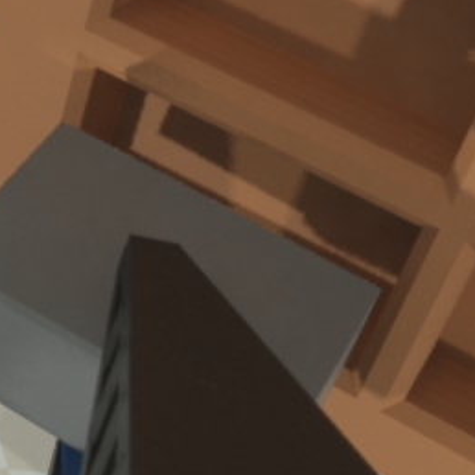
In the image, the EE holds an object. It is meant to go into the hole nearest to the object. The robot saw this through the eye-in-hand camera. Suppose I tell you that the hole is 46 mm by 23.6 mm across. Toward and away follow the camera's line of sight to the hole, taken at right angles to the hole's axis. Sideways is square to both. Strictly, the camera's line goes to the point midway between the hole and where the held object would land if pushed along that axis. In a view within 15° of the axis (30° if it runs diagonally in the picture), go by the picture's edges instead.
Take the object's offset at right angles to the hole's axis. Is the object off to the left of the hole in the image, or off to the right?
It's off to the right.
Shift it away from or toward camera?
Toward
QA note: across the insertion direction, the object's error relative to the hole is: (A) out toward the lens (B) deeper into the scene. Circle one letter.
B
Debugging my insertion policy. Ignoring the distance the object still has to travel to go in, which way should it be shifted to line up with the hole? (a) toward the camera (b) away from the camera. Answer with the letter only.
a
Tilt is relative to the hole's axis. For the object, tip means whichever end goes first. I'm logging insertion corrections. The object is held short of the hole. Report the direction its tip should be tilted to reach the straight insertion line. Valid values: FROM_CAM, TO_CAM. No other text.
FROM_CAM
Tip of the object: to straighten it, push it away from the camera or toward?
Away
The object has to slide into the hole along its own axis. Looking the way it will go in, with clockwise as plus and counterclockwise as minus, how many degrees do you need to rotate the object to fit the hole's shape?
-2°
